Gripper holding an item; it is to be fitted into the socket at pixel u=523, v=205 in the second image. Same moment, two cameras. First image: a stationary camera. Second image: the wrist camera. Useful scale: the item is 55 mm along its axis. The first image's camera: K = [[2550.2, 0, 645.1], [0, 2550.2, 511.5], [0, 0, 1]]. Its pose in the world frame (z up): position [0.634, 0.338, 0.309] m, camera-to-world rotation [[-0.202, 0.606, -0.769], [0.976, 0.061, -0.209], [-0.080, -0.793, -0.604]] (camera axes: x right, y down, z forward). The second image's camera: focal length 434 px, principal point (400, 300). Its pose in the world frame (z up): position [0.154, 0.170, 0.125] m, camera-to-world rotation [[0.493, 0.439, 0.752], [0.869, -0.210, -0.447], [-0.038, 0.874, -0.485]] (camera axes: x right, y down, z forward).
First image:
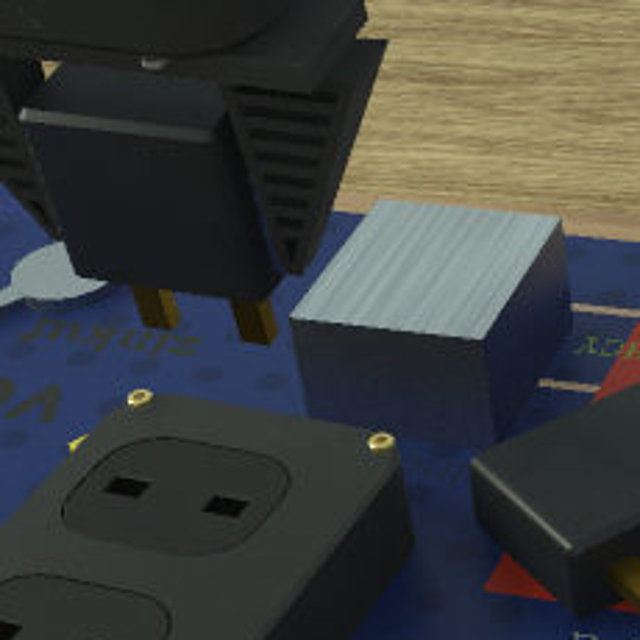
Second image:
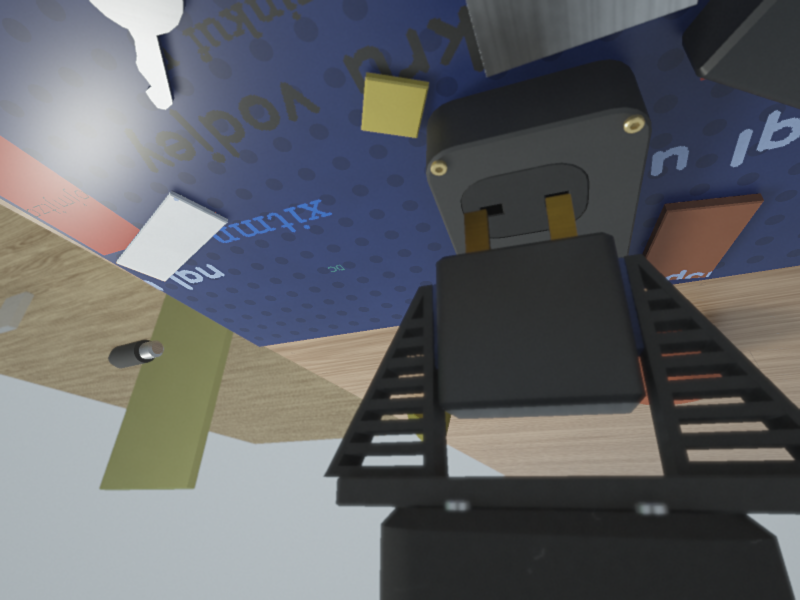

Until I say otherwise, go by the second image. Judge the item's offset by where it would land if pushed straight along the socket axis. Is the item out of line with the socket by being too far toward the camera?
Yes
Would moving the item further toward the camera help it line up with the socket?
No
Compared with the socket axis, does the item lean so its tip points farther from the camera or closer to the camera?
Closer
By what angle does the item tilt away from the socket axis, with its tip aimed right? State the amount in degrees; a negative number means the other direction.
1
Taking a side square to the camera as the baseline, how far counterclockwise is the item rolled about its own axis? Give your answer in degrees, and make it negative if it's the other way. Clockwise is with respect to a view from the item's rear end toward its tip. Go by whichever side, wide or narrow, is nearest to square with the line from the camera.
3
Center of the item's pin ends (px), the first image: (211, 331)
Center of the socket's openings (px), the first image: (176, 495)
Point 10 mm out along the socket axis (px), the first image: (166, 453)
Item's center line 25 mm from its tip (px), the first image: (178, 229)
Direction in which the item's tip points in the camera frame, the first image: [0.13, 0.72, 0.68]
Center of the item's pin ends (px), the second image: (515, 206)
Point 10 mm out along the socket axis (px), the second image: (526, 228)
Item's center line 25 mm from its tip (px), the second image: (524, 289)
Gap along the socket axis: 21.2 mm
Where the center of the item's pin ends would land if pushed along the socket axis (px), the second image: (509, 152)
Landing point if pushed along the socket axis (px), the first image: (231, 420)
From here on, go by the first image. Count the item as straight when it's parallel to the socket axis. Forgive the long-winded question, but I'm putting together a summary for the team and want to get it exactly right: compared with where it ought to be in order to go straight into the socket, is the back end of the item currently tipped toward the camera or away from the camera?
Toward
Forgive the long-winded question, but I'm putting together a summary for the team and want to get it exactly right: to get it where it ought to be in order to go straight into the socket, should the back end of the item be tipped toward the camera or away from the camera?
Away
